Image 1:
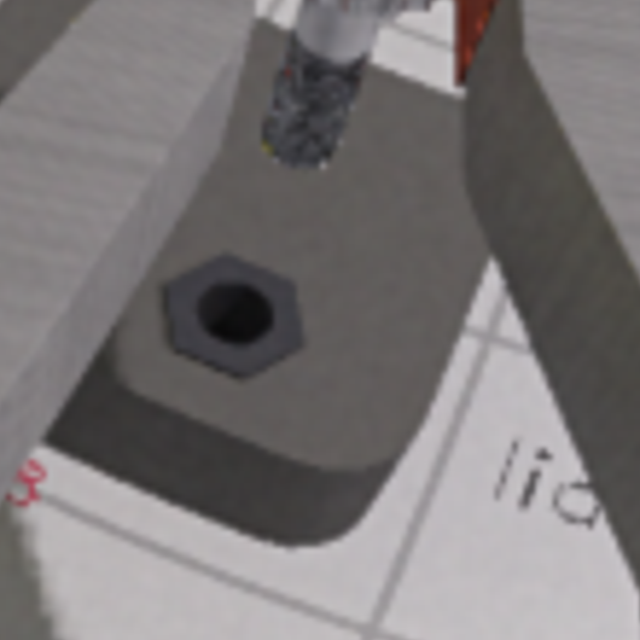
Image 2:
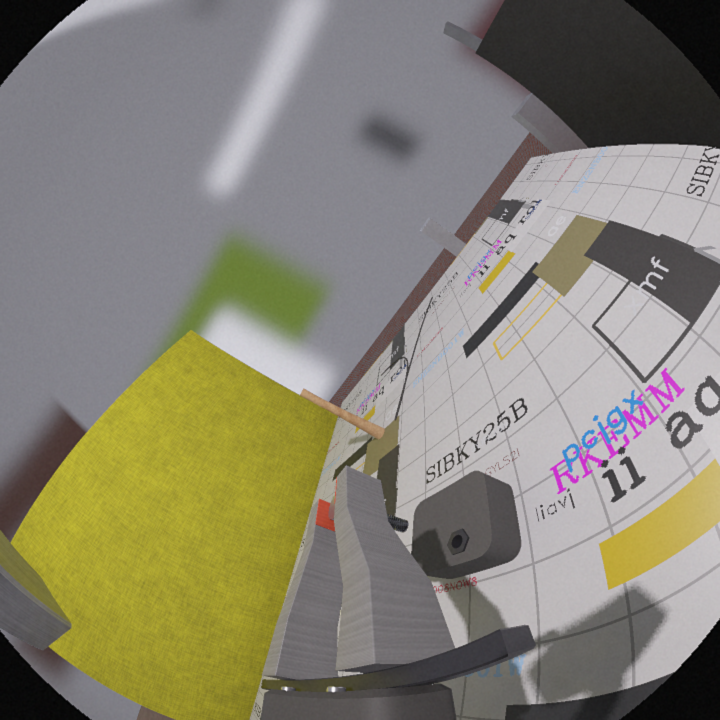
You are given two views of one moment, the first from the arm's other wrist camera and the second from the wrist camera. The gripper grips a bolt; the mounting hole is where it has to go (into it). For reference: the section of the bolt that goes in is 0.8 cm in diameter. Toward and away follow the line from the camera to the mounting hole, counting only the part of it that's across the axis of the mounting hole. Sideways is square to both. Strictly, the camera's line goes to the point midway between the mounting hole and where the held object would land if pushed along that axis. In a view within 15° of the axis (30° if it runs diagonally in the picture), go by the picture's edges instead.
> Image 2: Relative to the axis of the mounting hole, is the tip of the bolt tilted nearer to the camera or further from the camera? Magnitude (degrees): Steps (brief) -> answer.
If it were straight, the bolt would be seen about 56° from end-on
It's seen about 56° from end-on
Its rear end leans 56 - 56 = 0°
Answer: 0°
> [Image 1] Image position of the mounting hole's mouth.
(235,313)
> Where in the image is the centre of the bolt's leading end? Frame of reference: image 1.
(298,140)
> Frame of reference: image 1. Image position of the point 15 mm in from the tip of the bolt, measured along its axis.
(324,61)
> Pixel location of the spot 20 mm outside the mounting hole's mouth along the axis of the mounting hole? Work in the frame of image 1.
(259,240)
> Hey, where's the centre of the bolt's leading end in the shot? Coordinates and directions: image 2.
(404,526)
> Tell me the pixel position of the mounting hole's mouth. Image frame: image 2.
(456,541)
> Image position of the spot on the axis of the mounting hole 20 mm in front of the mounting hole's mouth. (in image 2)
(433,535)
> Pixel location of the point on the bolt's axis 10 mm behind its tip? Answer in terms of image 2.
(390,521)
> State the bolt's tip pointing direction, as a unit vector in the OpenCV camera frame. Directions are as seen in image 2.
[0.85, 0.49, 0.16]
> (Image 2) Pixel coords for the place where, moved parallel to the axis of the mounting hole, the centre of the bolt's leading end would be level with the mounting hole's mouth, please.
(457,540)
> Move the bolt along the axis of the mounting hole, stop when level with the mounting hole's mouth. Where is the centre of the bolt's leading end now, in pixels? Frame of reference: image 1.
(240,312)
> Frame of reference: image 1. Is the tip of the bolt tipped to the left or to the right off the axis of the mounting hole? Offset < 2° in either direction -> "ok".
ok
